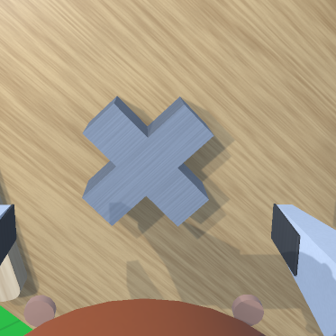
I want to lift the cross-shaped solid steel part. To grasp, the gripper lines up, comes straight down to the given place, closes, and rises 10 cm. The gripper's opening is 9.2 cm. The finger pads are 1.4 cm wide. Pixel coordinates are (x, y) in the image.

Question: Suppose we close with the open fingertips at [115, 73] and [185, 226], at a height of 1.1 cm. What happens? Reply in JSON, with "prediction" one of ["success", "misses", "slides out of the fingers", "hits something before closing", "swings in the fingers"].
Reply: {"prediction": "success"}
